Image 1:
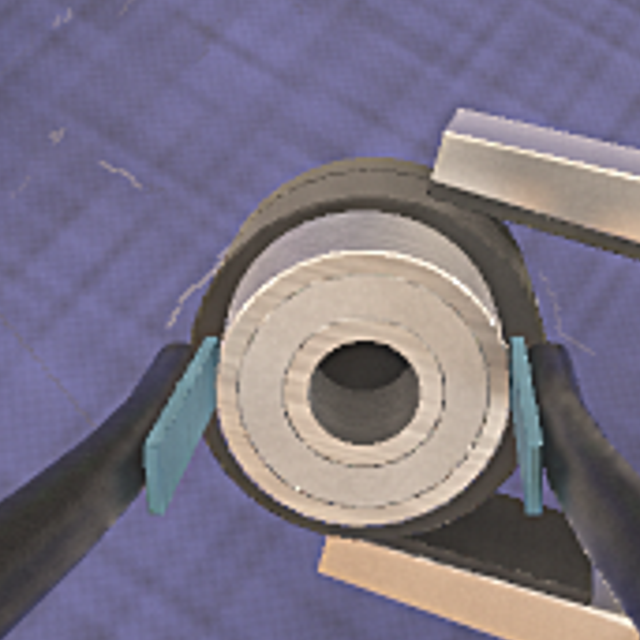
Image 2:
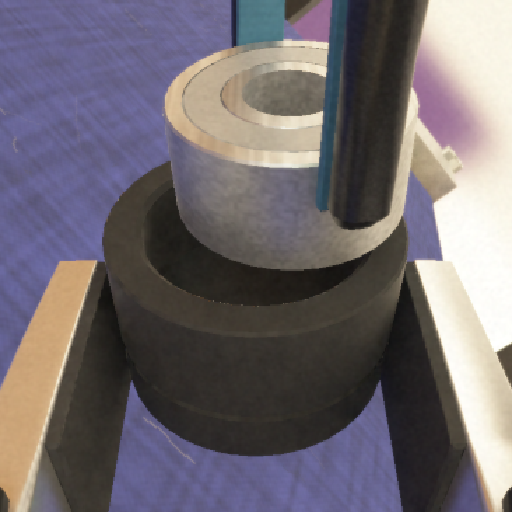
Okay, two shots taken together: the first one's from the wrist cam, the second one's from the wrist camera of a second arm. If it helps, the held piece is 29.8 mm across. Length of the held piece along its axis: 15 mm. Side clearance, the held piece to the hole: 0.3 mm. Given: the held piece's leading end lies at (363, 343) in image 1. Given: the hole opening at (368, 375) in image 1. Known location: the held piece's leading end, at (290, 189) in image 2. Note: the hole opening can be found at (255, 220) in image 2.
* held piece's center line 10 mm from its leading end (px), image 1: (363, 376)
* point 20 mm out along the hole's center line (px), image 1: (361, 438)
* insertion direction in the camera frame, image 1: [-0.03, -0.26, 0.96]
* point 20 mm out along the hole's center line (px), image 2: (255, 82)
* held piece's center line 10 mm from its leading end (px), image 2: (290, 124)
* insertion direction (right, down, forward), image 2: [0.00, 0.66, 0.75]
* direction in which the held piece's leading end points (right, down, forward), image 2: [0.04, 0.61, 0.79]
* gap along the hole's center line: 3.8 mm
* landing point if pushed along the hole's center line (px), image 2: (289, 212)
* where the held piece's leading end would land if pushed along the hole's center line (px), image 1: (364, 333)
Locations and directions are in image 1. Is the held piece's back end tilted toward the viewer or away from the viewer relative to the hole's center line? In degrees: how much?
3 deg away
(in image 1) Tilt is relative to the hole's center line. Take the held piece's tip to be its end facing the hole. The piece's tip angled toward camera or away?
toward
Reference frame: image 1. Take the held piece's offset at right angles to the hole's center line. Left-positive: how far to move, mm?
-1.0 mm
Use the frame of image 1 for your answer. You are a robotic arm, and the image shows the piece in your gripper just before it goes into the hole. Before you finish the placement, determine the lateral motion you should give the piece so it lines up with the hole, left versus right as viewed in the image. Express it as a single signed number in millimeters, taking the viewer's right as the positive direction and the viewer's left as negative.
+1.0 mm
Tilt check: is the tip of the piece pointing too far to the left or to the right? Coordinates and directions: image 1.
left
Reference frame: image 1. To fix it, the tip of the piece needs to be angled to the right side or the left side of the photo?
It needs to be angled to the right side.
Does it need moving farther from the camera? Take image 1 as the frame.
Yes.
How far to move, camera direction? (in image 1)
4.8 mm away from the camera.
